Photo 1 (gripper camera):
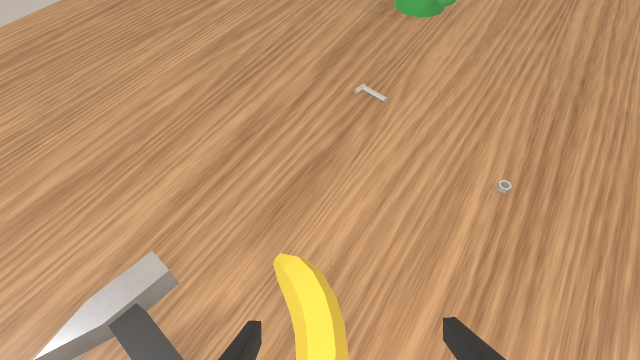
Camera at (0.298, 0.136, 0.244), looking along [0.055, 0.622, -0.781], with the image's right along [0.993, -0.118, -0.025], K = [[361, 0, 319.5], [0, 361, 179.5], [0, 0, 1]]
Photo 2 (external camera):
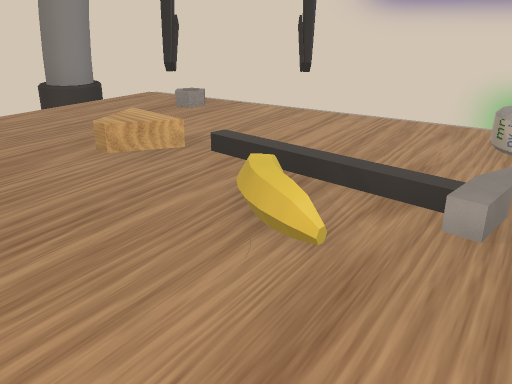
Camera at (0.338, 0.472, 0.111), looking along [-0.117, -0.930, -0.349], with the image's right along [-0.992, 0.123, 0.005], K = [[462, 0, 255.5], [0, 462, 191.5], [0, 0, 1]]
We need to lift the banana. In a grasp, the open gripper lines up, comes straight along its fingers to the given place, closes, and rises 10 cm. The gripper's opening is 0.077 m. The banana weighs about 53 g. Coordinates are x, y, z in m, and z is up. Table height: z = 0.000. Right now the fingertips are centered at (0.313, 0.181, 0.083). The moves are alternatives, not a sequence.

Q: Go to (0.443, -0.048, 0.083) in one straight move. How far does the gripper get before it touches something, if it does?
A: All the way

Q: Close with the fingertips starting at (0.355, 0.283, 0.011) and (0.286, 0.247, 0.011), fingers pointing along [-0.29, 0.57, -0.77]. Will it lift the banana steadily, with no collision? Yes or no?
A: No

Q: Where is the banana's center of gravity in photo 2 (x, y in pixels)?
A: (269, 187)

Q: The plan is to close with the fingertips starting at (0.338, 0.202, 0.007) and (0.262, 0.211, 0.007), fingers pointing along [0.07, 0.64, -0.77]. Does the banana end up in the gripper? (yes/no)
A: yes

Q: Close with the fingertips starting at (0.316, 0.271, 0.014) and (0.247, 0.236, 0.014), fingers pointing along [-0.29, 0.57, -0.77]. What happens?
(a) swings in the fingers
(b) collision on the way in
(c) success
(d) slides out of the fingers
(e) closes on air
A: d

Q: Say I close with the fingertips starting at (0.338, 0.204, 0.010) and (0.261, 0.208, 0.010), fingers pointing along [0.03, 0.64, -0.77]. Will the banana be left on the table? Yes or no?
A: No

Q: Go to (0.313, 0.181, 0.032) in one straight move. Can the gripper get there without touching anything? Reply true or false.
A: true

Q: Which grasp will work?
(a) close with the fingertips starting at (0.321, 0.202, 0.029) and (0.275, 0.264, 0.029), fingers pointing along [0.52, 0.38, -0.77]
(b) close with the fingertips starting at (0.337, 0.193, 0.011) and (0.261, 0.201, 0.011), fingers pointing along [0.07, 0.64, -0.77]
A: (b)

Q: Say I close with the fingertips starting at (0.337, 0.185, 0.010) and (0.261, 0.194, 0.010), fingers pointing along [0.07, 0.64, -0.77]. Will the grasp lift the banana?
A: Yes

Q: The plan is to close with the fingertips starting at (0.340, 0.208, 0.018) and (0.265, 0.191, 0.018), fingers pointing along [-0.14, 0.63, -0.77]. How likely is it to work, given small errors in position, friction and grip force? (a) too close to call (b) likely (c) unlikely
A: a

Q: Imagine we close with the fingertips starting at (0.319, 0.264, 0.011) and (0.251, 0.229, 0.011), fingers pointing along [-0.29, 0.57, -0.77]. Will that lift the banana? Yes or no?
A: Yes

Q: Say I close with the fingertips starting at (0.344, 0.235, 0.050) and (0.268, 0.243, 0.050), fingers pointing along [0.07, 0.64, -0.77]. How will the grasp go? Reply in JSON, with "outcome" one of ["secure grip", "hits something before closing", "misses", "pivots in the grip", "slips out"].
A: {"outcome": "misses"}

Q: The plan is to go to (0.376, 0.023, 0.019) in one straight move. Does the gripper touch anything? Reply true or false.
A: true

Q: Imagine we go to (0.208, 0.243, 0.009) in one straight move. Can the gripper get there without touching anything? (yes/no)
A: no

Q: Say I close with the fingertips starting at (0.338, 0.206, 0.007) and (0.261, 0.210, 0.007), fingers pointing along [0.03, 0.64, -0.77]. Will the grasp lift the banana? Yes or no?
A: Yes

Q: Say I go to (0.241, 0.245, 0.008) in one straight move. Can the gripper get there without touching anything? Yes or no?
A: No
